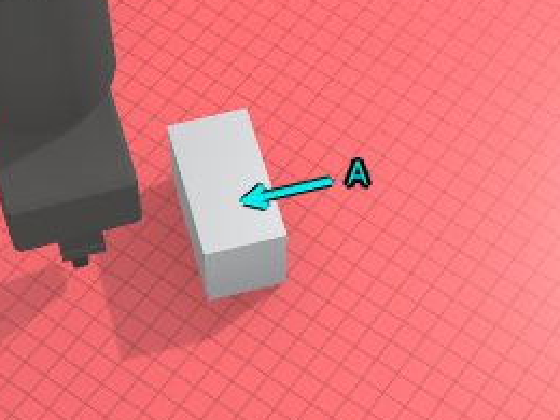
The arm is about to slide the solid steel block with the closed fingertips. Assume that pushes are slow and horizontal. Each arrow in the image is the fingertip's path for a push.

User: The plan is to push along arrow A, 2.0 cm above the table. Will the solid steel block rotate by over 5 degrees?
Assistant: No.
